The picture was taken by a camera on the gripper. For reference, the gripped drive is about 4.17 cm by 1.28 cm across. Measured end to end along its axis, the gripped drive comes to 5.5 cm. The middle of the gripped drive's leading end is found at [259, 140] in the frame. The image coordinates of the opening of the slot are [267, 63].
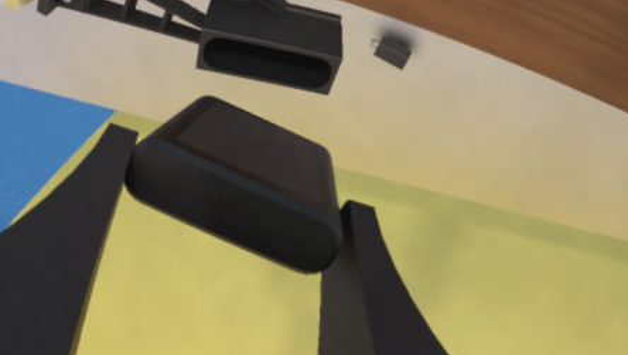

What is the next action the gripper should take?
Swing the gripped drive's back end 3.8 degrees right and 34.7 degrees away from the camera, pivoting on its leading end. Twist it 9.7 degrees counterclockwise, as seen from its back end. Shift the gripped drive 2.8 mm away from the camera. Then slide it straight in.
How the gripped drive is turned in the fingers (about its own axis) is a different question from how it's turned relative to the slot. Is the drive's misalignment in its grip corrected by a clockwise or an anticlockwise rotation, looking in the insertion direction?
Anticlockwise
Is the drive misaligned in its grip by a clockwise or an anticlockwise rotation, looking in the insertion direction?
Clockwise
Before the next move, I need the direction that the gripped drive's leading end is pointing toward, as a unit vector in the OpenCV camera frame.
[0.01, -0.26, 0.97]
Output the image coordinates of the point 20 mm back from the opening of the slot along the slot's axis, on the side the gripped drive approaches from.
[262, 106]
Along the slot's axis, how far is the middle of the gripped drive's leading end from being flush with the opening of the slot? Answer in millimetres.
36.3 mm
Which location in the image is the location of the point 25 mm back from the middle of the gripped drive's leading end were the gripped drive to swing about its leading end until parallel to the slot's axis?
[250, 216]
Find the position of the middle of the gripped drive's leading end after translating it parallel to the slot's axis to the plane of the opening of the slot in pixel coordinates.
[269, 57]
